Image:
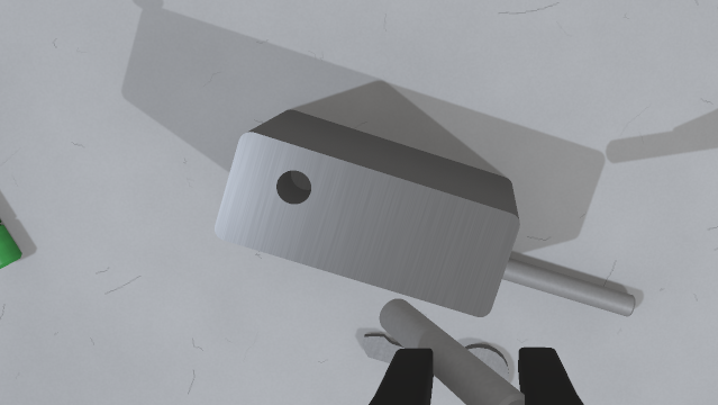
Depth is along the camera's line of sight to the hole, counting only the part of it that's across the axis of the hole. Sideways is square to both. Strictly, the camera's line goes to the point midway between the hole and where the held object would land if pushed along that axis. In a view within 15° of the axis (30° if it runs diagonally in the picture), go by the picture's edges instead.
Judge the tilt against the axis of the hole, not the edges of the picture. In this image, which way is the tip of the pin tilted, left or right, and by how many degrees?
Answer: Left, 24.8 degrees
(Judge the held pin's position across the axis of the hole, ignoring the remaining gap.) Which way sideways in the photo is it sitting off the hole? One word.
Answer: right
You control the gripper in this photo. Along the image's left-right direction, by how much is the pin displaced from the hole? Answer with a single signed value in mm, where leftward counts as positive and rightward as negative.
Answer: -32.0 mm
